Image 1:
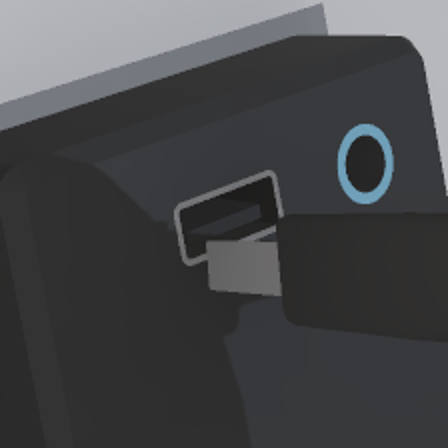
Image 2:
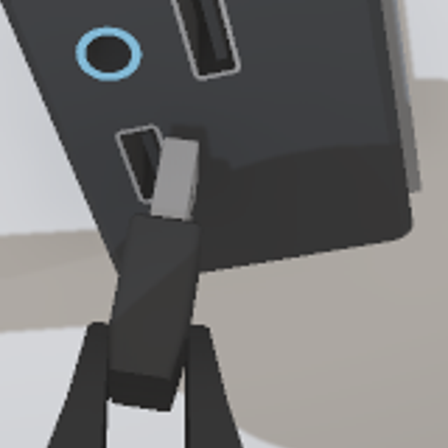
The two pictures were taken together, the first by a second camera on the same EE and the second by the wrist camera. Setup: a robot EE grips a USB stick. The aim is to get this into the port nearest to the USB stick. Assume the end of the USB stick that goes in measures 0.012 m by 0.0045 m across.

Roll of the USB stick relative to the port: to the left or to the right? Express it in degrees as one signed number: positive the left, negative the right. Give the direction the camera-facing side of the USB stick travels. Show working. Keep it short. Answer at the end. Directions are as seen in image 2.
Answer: Across its tip, its midline runs from x=164, y=160 to x=197, y=164
Matched to the port, that would run from x=164, y=162 to x=197, y=162
So it's rolled about 16° to the right
Answer: -16

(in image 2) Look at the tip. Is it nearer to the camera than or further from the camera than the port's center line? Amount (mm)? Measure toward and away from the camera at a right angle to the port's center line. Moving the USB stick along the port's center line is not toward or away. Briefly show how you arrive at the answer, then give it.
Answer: Image 2: tip at x=181, y=162, port at x=148, y=165
Image 1: tip at x=267, y=266, port at x=230, y=216
Let g be the gap along the axis, d the offset away from image 2's camera, and s the offset to the right in image 2
s ≈ 4.3 mm
In image 2 it looks -0.4 mm out along the axis: 0.67 g + 0.75 d - 0.02 s = -0.4
In image 1 it looks 3.5 mm out along the axis: 0.76 g - 0.64 d + 0.09 s = 3.5
Solving: g = 2.1 mm, d = -2.3 mm
Answer: nearer, 2.3 mm

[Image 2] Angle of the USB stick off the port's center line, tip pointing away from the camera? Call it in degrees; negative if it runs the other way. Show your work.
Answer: Tip at x=181, y=162
30 mm back along its center line: x=143, y=374
If it were straight, that would be at x=181, y=339
The difference has a component of 46.6 px further from the camera
At about 5.35 px/mm, that's 46.6 / 5.35 = 8.7 mm
Its tail end leans asin(8.7 / 30) = 17° that way, so its tip points nearer to the camera
Answer: -17

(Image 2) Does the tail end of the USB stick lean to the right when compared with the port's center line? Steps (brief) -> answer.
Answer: Tip at x=181, y=162
30 mm back along its center line: x=143, y=374
If it were straight, that would be at x=181, y=339
The difference has a component of 38.3 px to the left
At about 8.59 px/mm, that's 38.3 / 8.59 = 4.5 mm
Its tail end leans asin(4.5 / 30) = 9° that way, so its tip points to the right
Answer: no

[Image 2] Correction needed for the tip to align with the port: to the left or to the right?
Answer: left

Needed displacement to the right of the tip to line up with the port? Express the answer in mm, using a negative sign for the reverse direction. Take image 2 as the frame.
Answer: -4.3

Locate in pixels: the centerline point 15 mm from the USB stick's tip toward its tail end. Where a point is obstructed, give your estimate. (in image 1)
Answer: x=382, y=271

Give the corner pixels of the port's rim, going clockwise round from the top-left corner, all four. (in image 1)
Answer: x=177, y=210, x=271, y=174, x=280, y=223, x=187, y=260

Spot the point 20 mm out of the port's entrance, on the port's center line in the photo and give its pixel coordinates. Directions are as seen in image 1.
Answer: x=445, y=253

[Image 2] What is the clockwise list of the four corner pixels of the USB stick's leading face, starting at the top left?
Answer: x=164, y=135, x=199, y=140, x=196, y=187, x=164, y=183

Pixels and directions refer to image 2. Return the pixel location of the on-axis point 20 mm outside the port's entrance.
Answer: x=145, y=274

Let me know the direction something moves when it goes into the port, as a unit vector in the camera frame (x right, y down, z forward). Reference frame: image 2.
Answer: [0.02, -0.71, 0.71]

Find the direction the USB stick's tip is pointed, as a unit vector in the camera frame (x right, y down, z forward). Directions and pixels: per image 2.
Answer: [0.17, -0.87, 0.46]

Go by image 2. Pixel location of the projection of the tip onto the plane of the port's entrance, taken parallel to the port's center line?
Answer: x=180, y=152

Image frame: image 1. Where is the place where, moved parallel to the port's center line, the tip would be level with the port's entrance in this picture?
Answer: x=248, y=262
